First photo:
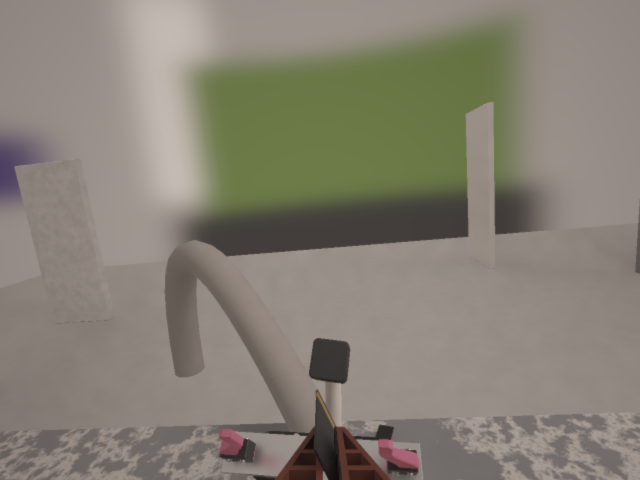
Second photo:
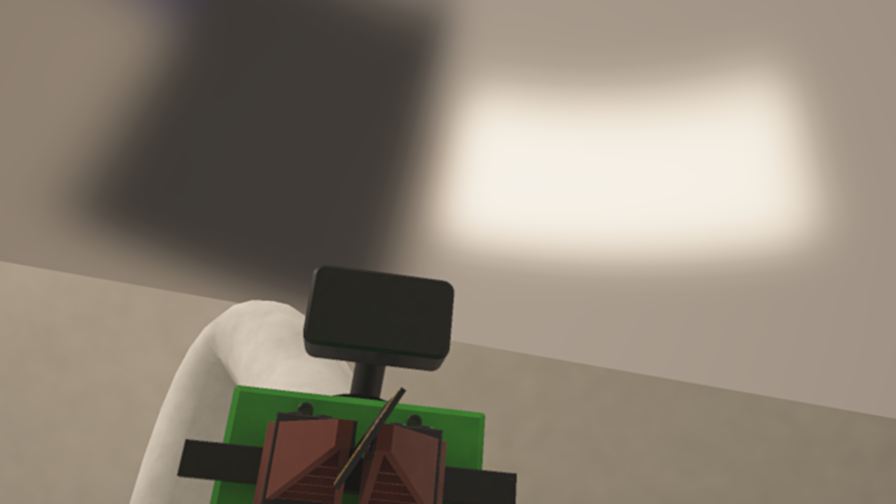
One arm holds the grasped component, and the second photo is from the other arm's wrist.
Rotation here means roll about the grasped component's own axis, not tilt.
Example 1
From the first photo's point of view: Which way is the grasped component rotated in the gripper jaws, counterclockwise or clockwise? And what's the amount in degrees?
28° counterclockwise
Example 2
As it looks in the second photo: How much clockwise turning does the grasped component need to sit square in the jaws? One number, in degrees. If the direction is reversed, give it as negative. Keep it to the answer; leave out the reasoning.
-28
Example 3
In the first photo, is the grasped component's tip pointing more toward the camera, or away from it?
away
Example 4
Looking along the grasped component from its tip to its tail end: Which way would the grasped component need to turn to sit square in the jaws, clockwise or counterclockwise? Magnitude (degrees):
28° counterclockwise
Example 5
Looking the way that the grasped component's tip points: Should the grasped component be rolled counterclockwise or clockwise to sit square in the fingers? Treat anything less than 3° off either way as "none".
clockwise
